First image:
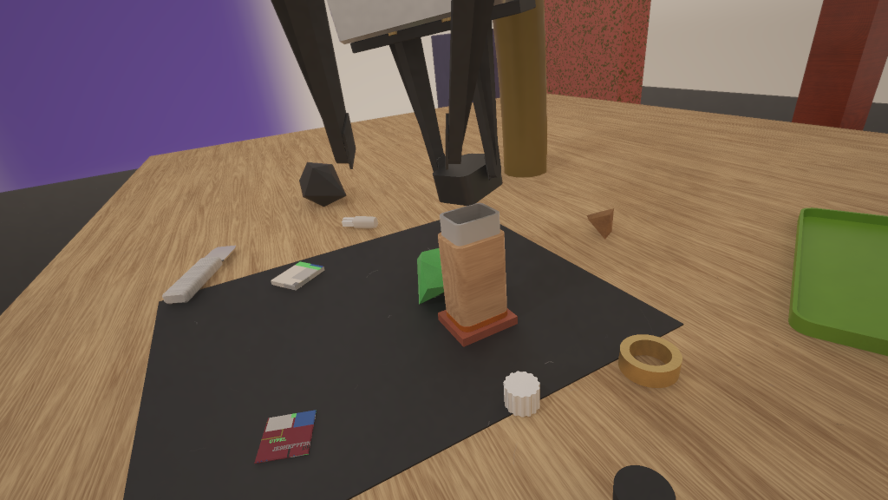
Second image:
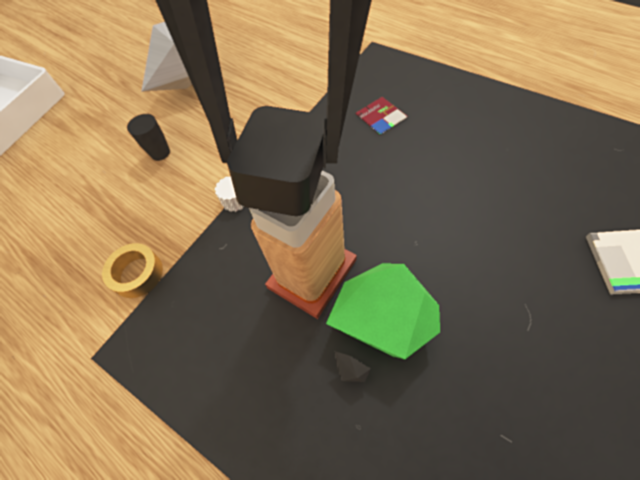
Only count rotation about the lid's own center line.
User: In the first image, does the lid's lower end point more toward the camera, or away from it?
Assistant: Away

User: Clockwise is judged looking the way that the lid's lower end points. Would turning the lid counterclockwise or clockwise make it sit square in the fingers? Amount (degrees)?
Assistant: 13° counterclockwise
